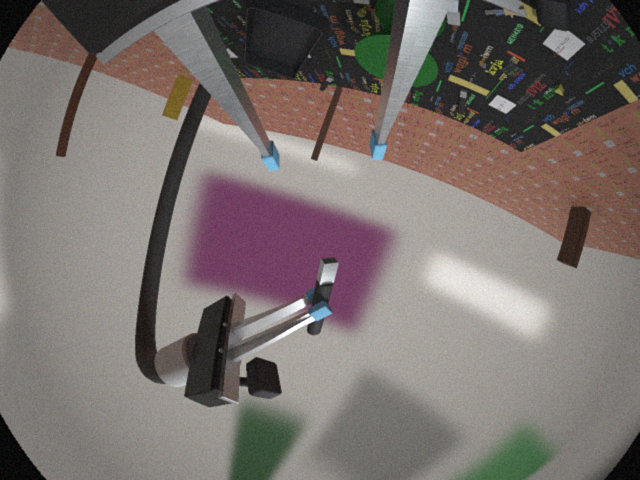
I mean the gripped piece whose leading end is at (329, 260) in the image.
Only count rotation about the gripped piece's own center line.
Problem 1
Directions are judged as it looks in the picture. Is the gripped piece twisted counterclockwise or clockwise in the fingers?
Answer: counterclockwise
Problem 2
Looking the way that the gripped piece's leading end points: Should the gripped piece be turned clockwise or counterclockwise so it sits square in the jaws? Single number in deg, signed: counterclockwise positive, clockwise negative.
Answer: 13
